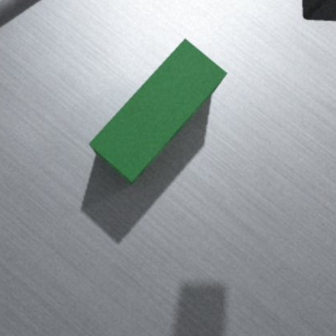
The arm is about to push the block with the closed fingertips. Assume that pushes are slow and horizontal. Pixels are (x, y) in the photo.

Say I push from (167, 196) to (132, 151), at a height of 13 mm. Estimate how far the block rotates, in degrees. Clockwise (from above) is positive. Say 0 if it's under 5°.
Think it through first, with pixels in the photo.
In the photo, it goes mostly up.
The center of mass is at (156, 116).
The push's line passes left of the center of mass.
Pushing up, left of the center of mass, turns it clockwise.
Answer: 31
